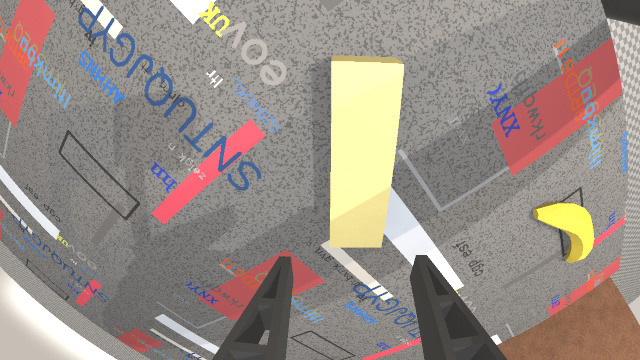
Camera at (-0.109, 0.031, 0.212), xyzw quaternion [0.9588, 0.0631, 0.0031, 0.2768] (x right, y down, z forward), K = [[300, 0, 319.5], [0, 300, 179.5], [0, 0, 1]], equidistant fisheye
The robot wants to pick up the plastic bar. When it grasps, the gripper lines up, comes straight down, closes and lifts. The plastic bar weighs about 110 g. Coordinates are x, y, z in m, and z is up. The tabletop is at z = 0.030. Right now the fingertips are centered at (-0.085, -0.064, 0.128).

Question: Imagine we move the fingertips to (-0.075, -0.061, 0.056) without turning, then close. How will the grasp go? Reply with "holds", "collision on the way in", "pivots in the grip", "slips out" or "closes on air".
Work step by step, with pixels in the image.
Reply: Open fingertips: (321, 175) and (404, 175)
Their height above the table: 0.026 m
Way in: clear.
Between the pads: nothing. They close 0.003 m short of it.
Answer: closes on air

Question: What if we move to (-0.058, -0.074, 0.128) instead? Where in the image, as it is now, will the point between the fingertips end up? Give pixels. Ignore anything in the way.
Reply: (405, 285)

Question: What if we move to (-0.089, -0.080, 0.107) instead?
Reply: (338, 257)

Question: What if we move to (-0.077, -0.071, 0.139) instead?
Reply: (371, 299)

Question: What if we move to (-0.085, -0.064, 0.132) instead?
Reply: (353, 275)
